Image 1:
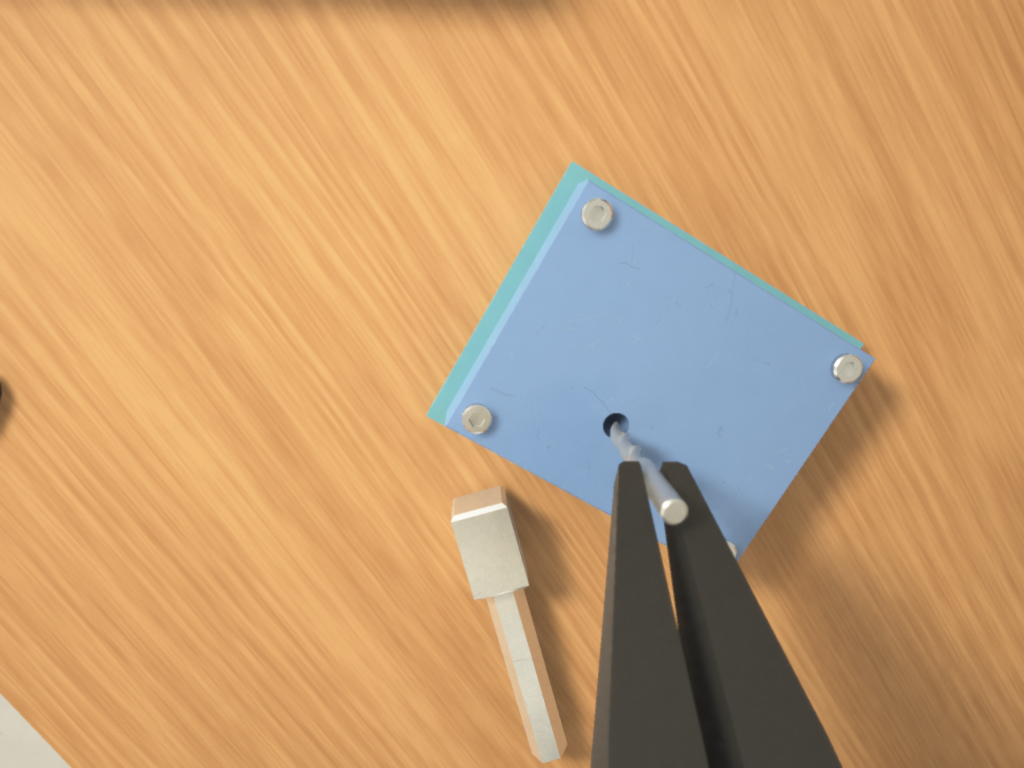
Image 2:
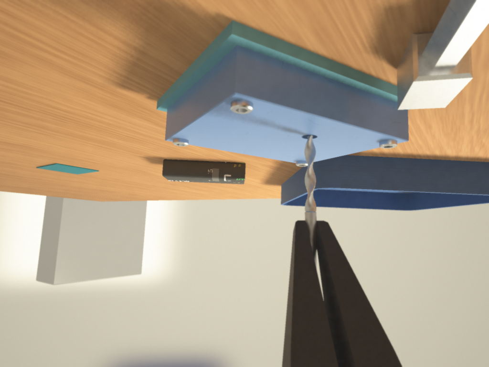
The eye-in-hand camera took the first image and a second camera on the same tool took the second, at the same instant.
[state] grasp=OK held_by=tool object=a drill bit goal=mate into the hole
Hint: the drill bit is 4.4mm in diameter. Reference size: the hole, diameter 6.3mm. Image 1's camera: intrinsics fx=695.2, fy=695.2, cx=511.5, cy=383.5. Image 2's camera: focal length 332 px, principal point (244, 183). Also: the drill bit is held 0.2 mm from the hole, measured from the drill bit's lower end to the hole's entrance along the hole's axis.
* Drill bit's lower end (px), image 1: (616, 430)
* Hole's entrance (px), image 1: (616, 425)
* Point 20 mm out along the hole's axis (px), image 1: (635, 451)
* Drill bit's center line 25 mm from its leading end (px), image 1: (638, 461)
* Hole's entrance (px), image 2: (309, 136)
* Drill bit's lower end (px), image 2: (310, 136)
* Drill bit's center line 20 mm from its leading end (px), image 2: (310, 186)
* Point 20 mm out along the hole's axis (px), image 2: (308, 186)
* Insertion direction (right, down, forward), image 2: [0.04, -0.99, 0.14]
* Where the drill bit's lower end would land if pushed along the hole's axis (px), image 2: (310, 136)
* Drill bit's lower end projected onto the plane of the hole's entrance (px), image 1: (615, 430)

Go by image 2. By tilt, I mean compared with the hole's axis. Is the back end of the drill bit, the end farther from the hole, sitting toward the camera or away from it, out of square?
Away from it

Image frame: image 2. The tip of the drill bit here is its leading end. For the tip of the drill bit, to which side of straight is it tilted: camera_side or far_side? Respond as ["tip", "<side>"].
["tip", "camera_side"]

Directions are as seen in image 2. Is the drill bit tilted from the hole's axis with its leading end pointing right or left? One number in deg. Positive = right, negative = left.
-1.1

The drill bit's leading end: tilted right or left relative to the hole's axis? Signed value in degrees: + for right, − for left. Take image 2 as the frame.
-1.1

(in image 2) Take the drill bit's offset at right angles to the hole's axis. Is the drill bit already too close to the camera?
Yes
